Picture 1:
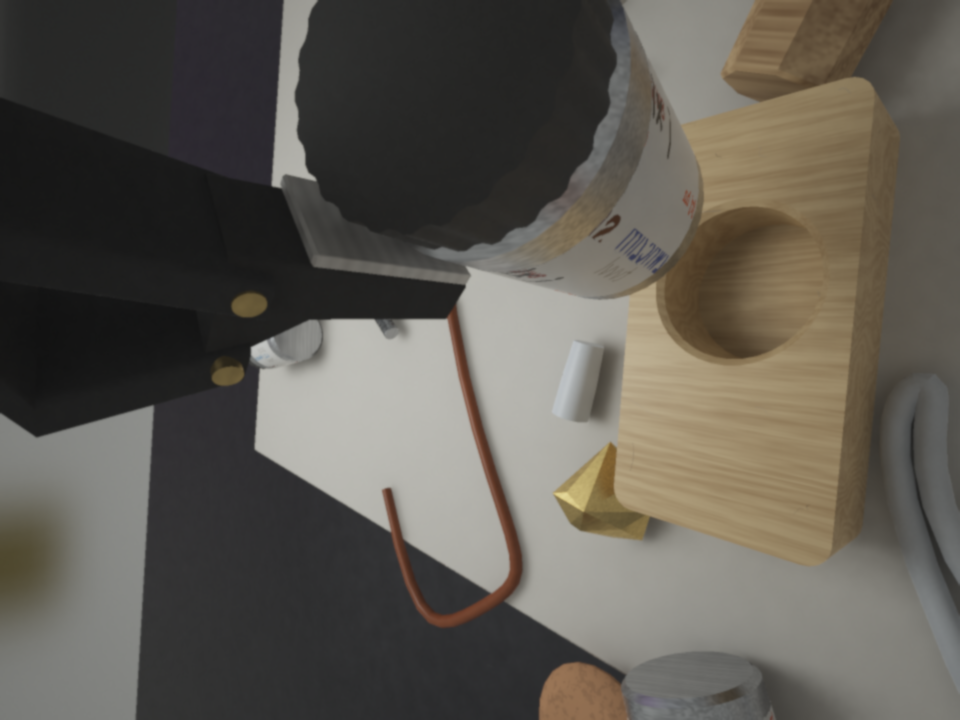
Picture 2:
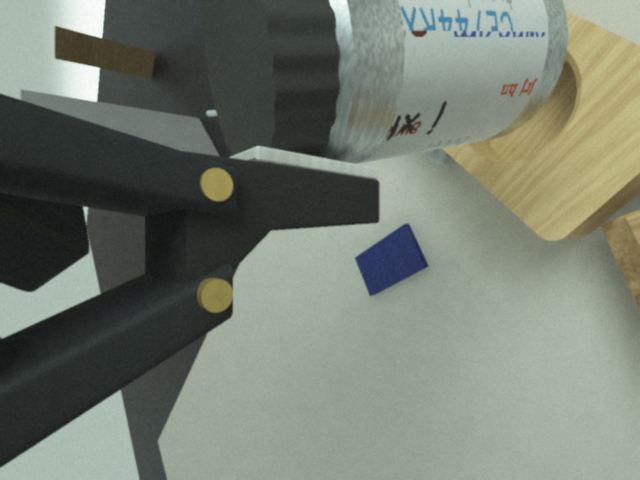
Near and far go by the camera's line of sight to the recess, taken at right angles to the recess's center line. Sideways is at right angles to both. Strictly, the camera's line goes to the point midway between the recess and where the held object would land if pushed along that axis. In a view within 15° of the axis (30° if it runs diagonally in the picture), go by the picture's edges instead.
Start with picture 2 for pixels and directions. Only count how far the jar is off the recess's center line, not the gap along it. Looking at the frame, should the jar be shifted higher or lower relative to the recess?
Lower
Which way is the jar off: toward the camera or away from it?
Toward the camera, 12.6 mm.
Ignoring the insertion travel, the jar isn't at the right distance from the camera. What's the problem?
It's too close to the camera.
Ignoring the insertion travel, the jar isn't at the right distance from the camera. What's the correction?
Move it farther from the camera.
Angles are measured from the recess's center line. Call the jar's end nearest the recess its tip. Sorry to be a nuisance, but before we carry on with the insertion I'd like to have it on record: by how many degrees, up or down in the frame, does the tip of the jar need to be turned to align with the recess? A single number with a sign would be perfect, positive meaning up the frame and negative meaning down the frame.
-16.7°
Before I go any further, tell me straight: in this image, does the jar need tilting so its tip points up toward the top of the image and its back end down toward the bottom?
No
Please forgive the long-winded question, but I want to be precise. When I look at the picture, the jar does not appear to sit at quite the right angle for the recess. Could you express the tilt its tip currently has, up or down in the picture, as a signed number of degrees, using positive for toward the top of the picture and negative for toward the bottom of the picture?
+16.7°
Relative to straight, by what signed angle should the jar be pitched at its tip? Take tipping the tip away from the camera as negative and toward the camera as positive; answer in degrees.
-3.4°
